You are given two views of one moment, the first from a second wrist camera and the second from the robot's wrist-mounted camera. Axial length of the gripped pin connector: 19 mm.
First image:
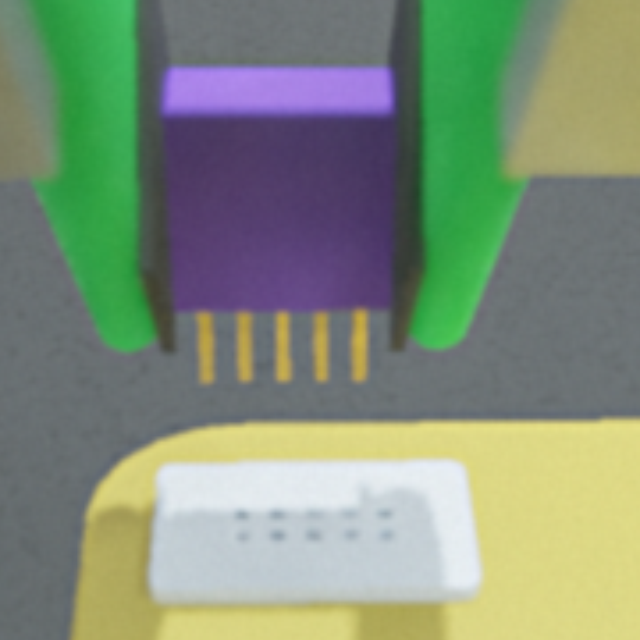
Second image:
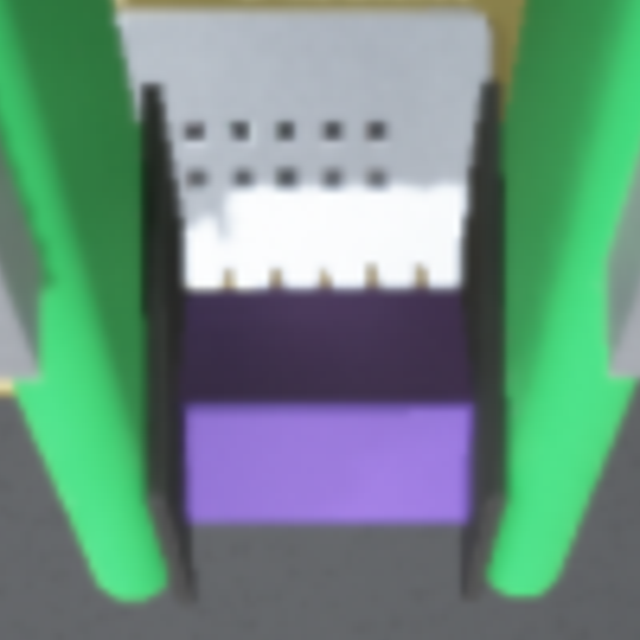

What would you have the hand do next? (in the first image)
Shift the gripped pin connector 2.0 mm right and 3.3 mm closer to the camera. Then slide it straight in.
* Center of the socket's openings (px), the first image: (313, 523)
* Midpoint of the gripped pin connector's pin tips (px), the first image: (283, 367)
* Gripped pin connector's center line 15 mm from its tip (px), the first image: (280, 151)
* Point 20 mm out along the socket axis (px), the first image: (313, 260)
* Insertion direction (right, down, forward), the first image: [0.00, 0.72, 0.69]
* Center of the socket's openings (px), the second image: (287, 156)
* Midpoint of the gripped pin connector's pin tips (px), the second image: (324, 294)
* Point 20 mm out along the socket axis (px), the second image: (284, 311)
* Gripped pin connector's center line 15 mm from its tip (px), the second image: (326, 426)
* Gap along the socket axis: 10.5 mm
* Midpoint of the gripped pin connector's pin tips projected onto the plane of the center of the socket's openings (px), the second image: (323, 216)
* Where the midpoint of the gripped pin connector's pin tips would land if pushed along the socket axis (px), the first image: (284, 496)

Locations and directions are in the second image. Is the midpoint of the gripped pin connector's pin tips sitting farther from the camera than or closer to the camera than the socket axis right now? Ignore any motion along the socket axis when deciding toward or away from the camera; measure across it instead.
Farther

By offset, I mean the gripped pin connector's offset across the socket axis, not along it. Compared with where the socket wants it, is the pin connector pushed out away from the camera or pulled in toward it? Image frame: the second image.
Pushed out
